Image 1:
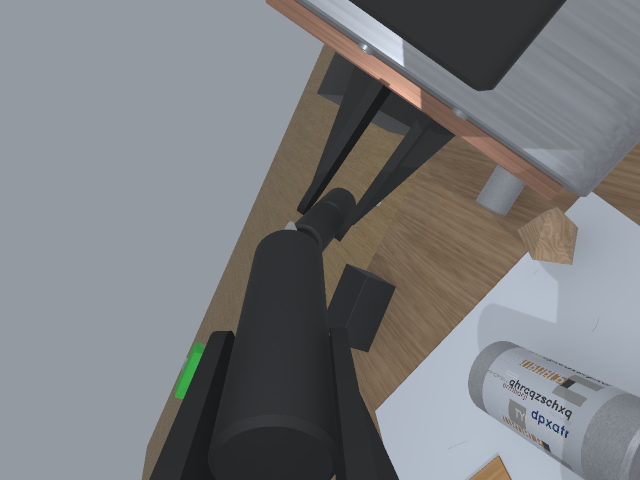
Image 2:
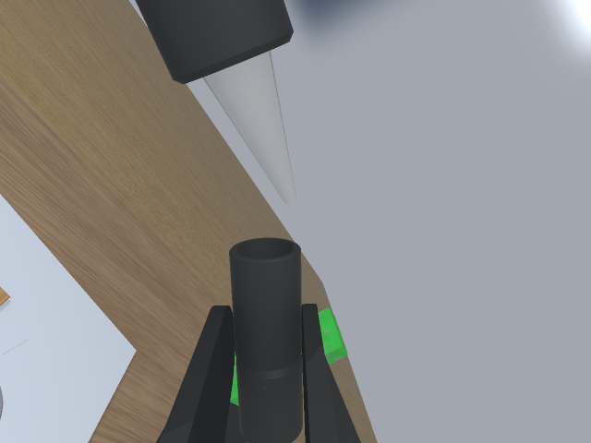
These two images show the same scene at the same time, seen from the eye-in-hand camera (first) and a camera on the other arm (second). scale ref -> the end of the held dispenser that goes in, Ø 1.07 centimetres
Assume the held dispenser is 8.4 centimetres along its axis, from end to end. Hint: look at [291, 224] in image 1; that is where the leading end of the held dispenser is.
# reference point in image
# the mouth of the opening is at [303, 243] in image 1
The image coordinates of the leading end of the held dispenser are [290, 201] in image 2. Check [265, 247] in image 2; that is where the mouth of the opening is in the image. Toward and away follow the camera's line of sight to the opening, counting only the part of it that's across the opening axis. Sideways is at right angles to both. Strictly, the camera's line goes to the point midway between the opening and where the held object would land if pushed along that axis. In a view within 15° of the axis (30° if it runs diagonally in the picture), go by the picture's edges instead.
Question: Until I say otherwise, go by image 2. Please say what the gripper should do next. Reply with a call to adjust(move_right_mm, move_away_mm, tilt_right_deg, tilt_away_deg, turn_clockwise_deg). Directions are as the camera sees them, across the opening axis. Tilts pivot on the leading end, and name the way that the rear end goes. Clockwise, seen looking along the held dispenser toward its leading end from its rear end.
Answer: adjust(-5.0, 11.7, 20, 10, 0)
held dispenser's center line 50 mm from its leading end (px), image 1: [284, 318]
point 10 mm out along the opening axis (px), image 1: [292, 255]
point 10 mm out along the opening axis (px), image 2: [263, 200]
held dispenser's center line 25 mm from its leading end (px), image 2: [231, 50]
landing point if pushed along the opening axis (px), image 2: [292, 268]
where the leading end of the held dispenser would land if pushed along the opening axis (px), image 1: [305, 211]
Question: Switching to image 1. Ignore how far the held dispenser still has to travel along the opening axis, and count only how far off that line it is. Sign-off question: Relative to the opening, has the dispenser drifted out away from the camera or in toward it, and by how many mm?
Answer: In toward the camera, 10.3 mm
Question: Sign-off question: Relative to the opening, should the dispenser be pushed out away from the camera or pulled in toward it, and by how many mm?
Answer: Out away from the camera, 10.3 mm
